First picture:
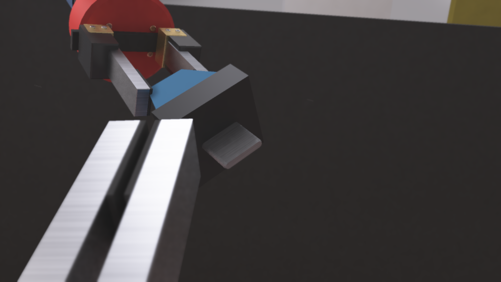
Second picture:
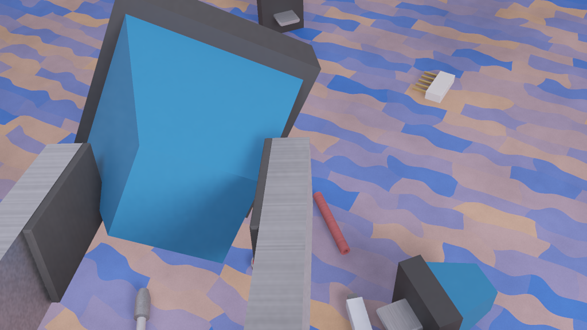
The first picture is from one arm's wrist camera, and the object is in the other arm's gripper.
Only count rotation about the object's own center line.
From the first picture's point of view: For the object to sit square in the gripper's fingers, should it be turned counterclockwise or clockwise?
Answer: Clockwise
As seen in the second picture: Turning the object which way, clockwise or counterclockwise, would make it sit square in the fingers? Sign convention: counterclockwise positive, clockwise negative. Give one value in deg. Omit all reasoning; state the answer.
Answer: 27.6
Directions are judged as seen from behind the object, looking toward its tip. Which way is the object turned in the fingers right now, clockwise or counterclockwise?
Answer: Clockwise
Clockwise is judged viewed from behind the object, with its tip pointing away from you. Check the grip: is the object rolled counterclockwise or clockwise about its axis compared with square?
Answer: Clockwise
